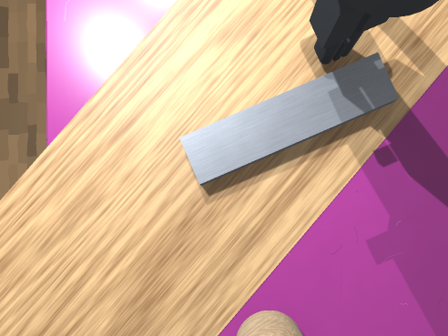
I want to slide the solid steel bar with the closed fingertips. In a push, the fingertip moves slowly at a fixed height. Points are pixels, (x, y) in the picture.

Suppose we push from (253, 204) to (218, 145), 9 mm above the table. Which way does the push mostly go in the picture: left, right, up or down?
up

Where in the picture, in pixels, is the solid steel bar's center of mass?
(288, 120)

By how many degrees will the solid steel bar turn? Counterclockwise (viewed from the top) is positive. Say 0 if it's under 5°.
-18
